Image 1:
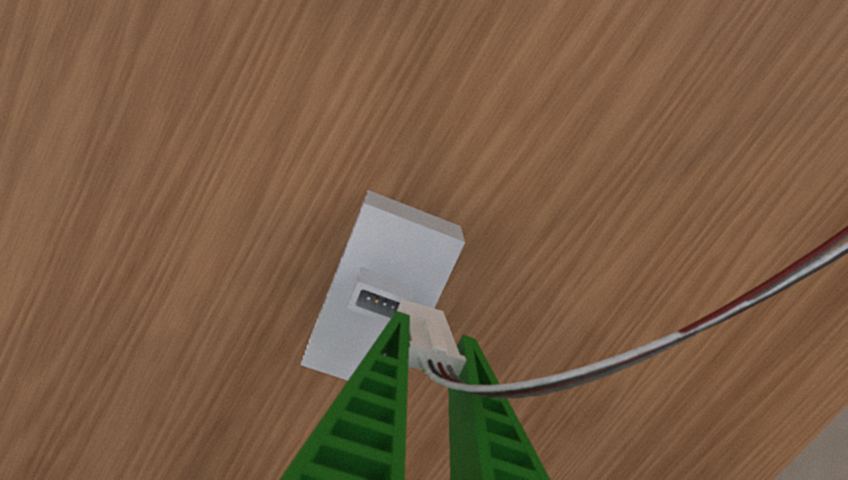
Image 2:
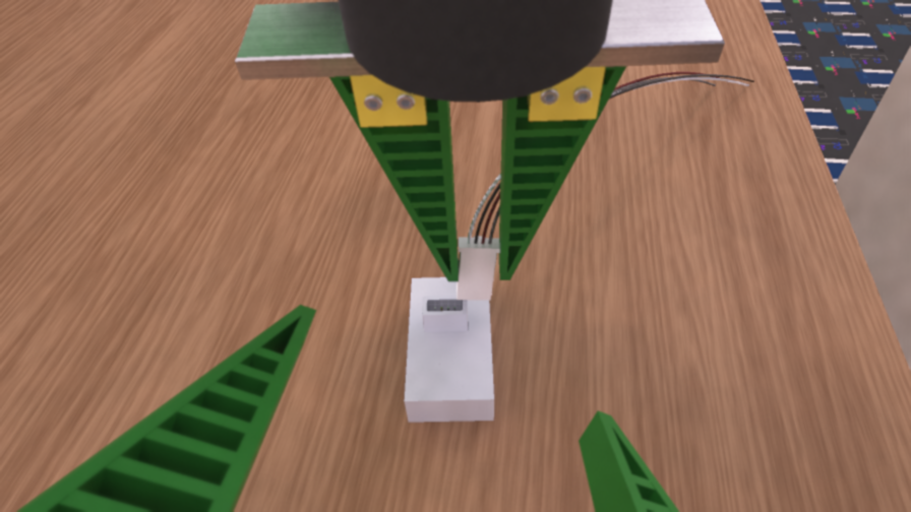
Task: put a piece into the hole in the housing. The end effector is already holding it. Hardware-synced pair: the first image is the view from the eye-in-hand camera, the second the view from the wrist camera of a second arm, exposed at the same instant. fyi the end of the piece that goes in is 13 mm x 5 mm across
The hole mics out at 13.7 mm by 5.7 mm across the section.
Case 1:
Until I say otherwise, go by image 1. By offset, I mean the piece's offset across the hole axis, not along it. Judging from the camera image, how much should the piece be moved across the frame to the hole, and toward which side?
11.3 mm toward the left
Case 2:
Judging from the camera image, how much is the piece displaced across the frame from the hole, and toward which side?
11.3 mm toward the right
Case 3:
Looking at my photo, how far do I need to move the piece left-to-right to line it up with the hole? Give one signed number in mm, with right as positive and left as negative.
-11.3 mm
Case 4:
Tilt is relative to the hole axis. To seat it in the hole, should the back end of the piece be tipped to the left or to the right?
left
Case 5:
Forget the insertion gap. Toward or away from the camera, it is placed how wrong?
Too far away from the camera
